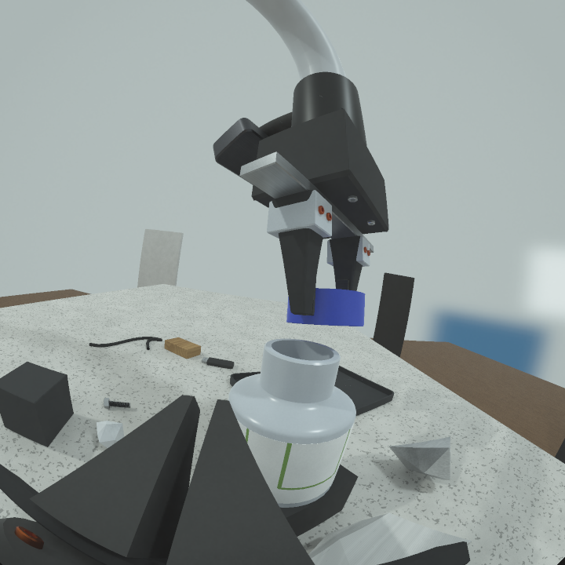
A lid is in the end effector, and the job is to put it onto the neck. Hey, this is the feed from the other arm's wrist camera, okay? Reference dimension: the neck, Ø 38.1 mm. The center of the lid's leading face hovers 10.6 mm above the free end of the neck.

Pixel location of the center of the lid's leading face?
(325,324)

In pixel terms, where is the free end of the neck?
(302,349)

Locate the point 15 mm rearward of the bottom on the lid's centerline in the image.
(326,298)

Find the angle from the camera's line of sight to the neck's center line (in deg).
73°

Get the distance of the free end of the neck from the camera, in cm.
12.4 cm

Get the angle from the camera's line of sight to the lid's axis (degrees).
89°

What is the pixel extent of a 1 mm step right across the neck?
2.0

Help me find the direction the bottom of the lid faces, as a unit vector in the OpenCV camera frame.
[-0.07, 0.98, -0.17]

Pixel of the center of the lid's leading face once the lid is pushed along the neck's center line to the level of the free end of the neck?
(321,342)

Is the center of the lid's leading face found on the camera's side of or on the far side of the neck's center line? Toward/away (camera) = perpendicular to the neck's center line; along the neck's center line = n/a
Far side

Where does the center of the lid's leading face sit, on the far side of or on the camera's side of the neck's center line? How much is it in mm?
Far side, 19.1 mm

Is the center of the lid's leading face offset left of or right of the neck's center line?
Right

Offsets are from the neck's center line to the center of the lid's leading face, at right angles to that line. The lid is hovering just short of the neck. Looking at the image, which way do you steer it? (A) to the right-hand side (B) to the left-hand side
B

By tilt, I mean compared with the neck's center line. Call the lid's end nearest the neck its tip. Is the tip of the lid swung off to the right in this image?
Yes.

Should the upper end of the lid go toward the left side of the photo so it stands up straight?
No

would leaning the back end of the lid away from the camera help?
no

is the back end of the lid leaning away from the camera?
yes
